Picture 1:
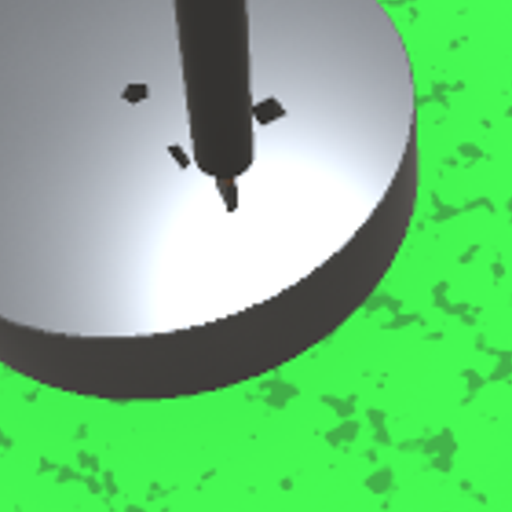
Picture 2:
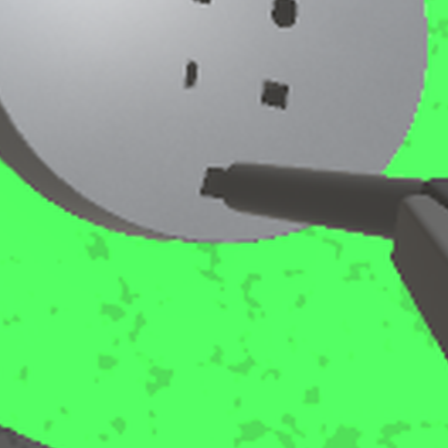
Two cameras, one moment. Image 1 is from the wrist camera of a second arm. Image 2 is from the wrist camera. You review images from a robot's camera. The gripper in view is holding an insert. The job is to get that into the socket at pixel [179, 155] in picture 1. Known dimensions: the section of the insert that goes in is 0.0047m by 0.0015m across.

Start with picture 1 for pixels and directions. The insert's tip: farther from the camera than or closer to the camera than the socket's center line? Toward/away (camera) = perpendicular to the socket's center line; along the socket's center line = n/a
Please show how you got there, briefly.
Picture 1: tip at [228, 199], socket at [179, 155]
Picture 2: tip at [207, 182], socket at [191, 74]
Let g be the gap along the axis, d the offset away from picture 1's camera, and s the offset to the right in picture 1
s ≈ 4.6 mm
In picture 1 it looks -6.6 mm out along the axis: 0.65 g + 0.76 d - 0.02 s = -6.6
In picture 2 it looks 16.5 mm across the axis (down is positive): -0.76 d + 0.65 s = 16.5
Solving: g = 10.8 mm, d = -17.8 mm
Answer: Closer

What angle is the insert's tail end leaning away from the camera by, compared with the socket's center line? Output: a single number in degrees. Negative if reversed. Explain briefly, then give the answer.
If it were straight, the insert would be seen about 38° from end-on
It's seen about 35° from end-on
Its tail end leans 38 - 35 = 3° closer to the camera, so its tip points farther from the camera
Answer: -3

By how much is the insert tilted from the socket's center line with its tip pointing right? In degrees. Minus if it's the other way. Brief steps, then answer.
Tip at [228, 199]
30 mm back along its center line: [212, 30]
If it were straight, that would be at [187, 24]
The difference has a component of 22.9 px right
At about 9.71 px/mm, that's 22.9 / 9.71 = 2.4 mm
Its tail end leans asin(2.4 / 30) = 5° that way, so its tip points left
Answer: -5
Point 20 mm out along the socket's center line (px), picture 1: [152, 54]
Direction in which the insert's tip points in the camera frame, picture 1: [-0.05, 0.59, 0.81]
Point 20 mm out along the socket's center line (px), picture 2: [259, 62]
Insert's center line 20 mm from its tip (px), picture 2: [289, 193]
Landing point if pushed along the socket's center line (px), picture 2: [173, 183]
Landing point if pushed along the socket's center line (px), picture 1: [240, 249]
